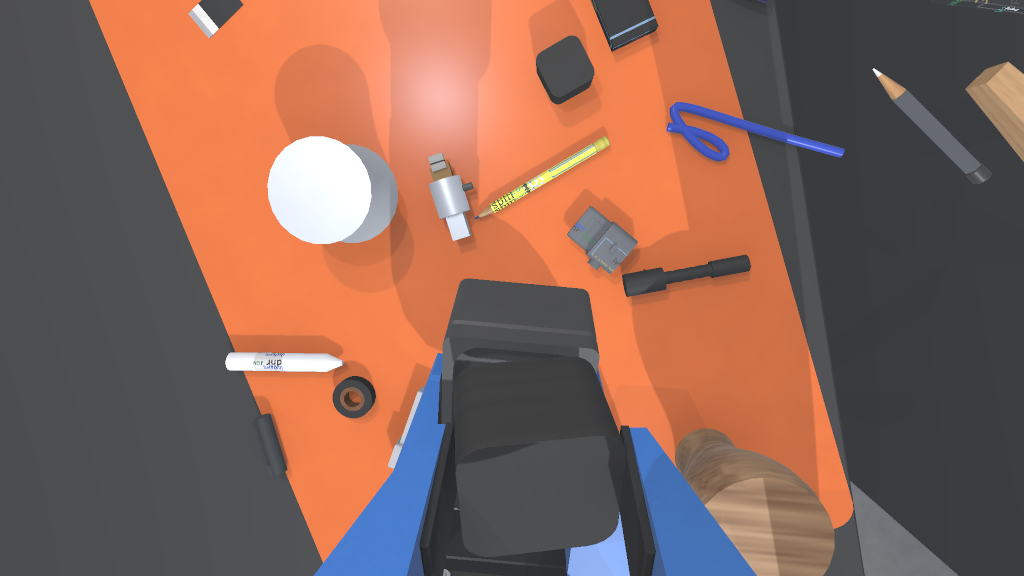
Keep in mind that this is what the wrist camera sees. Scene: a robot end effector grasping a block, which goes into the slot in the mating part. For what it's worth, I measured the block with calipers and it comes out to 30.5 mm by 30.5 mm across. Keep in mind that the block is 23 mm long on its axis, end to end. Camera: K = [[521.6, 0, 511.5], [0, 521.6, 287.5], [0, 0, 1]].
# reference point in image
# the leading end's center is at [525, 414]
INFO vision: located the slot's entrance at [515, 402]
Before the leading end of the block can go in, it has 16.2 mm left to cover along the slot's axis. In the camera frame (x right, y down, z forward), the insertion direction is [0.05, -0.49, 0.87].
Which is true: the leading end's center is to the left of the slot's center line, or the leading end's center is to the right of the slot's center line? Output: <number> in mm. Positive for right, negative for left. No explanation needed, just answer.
2.5
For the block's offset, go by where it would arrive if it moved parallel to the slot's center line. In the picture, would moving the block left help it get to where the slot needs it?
Yes
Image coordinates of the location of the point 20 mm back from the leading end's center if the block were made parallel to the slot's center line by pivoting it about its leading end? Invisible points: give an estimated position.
[523, 488]
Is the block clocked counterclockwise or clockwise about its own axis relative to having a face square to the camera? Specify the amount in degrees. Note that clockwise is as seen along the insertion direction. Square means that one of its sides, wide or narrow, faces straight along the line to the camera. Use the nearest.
clockwise, 7.5°
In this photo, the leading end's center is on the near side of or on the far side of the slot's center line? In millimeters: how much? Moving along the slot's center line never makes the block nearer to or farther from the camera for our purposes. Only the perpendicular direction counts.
near side, 11.2 mm
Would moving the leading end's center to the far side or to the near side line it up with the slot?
far side
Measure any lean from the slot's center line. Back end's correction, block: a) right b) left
b
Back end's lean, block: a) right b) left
a
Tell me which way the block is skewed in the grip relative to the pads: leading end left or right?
left
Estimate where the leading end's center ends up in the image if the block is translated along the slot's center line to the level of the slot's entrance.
[527, 369]
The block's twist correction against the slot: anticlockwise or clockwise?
The twist correction is clockwise.
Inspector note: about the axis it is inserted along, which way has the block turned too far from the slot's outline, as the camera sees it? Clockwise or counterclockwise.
counterclockwise
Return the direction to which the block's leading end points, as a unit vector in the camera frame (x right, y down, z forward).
[-0.11, -0.49, 0.86]
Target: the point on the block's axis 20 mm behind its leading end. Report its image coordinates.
[539, 488]
